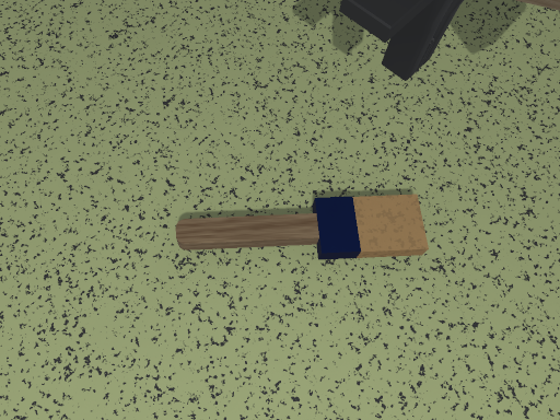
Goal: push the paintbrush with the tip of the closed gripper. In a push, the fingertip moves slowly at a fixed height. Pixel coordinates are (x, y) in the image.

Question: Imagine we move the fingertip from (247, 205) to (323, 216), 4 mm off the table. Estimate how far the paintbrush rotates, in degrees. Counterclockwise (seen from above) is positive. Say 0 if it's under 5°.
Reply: 0
